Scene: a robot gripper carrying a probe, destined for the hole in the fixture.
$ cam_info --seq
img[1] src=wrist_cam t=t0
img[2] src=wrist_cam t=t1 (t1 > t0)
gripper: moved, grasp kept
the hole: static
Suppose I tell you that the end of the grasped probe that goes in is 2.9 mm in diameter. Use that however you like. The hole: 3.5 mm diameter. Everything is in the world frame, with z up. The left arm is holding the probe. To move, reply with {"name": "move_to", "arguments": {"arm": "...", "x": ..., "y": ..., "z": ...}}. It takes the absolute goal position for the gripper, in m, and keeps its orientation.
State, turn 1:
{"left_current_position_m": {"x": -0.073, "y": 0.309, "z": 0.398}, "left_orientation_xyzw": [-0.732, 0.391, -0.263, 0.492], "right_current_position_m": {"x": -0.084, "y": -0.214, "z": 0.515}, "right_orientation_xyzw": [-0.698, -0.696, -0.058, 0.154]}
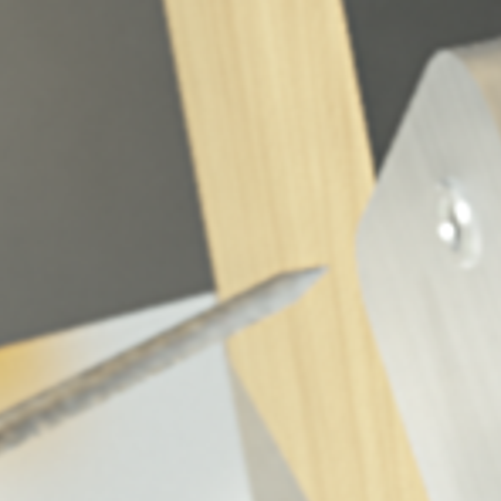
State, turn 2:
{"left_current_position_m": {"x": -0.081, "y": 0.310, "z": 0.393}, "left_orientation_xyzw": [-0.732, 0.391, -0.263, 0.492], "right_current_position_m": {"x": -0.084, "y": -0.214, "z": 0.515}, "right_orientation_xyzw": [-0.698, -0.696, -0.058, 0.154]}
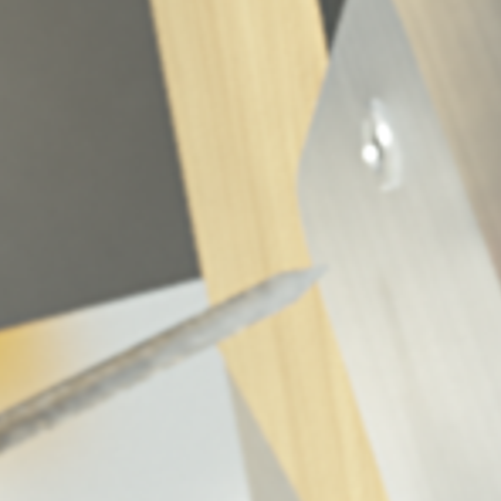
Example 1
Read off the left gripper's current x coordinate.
-0.081
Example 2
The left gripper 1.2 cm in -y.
{"name": "move_to", "arguments": {"arm": "left", "x": -0.081, "y": 0.298, "z": 0.393}}
